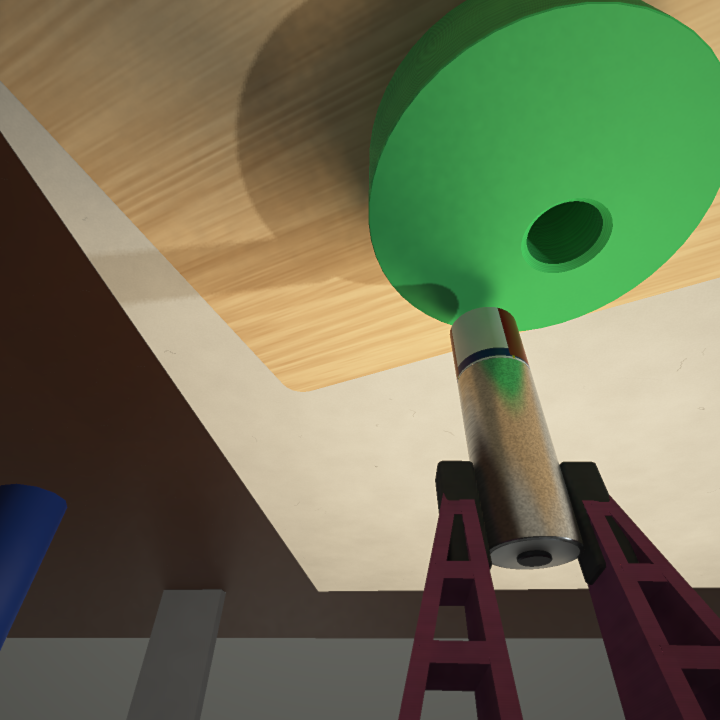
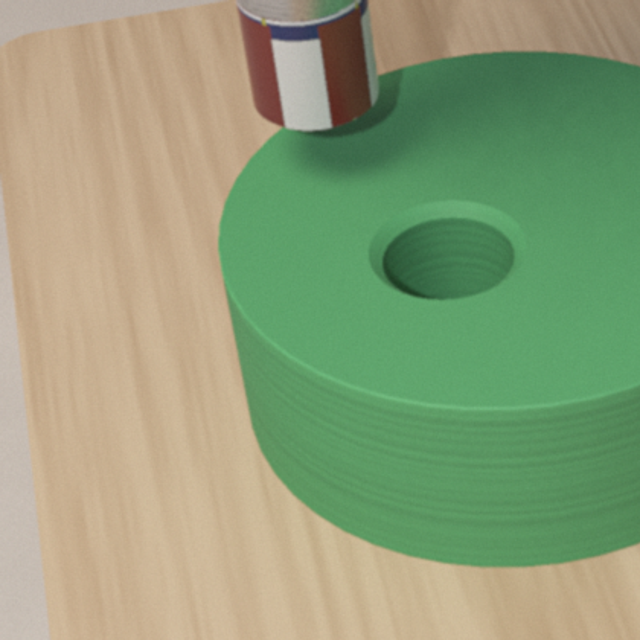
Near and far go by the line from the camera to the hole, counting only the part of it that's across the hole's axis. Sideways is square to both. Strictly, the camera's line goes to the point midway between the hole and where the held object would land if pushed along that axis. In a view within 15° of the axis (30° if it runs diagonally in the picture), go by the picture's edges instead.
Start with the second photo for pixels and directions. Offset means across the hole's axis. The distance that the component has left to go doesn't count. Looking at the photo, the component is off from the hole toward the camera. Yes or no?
No

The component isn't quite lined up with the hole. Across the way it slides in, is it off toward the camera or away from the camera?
away

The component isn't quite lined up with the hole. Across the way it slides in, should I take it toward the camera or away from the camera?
toward

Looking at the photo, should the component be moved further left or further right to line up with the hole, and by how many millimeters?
Further right, 18.3 mm

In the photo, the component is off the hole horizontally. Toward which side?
The left side
